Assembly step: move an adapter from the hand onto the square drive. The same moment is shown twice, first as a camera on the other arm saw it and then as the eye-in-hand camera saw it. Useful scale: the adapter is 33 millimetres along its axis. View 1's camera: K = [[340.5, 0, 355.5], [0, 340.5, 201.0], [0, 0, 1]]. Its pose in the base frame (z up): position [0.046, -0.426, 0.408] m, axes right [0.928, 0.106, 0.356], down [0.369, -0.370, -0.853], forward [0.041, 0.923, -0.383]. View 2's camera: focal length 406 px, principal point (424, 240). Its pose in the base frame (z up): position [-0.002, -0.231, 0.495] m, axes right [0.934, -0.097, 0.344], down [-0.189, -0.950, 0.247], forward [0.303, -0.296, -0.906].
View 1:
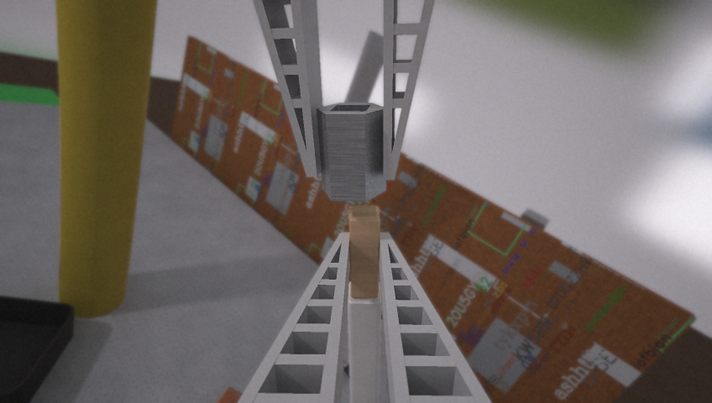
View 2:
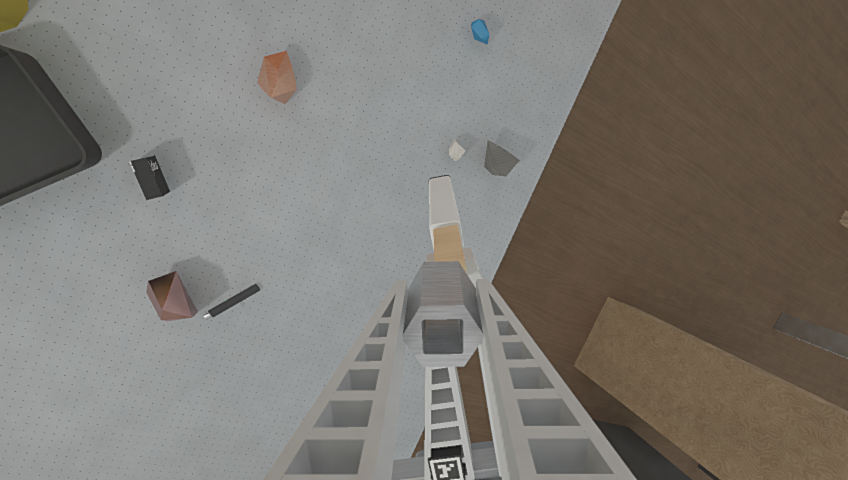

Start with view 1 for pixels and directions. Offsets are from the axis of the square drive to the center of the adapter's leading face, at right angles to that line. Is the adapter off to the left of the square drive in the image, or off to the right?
It's off to the left.

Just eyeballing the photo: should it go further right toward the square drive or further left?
It should go further right.

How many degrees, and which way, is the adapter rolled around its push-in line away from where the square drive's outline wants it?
8° clockwise.

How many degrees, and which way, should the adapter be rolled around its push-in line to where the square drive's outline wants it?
8° counterclockwise.

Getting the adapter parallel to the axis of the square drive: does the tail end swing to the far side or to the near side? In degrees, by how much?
1° to the near side

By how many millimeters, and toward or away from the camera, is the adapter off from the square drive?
0.8 mm away from the camera.

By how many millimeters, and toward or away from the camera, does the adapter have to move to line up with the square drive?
0.8 mm toward the camera.

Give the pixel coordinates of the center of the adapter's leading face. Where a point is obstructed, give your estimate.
(353, 189)

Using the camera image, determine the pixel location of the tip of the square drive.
(364, 210)

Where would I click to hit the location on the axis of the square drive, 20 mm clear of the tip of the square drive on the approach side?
(364, 165)

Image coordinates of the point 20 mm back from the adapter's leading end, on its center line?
(351, 142)

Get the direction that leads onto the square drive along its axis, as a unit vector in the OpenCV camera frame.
[0.01, 0.89, 0.45]

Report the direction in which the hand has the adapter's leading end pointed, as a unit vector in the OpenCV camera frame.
[0.03, 0.90, 0.43]

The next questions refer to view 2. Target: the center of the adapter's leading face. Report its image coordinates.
(441, 287)

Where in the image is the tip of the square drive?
(451, 276)

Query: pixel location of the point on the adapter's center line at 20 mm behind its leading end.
(442, 315)

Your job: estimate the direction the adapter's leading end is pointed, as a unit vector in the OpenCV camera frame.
[0.03, -0.36, 0.93]

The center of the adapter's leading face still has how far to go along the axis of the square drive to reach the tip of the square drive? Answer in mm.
9.2 mm

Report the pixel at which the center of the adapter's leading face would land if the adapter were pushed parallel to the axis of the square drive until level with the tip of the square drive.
(440, 276)

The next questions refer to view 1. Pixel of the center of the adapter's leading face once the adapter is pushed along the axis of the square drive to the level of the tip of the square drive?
(353, 209)

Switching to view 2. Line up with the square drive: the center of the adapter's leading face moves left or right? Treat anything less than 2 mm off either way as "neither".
Right

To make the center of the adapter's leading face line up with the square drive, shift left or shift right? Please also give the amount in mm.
4.5 mm right

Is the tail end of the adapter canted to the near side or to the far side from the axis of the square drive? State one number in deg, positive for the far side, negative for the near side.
-1

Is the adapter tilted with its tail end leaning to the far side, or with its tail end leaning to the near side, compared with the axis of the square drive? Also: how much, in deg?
1° to the near side
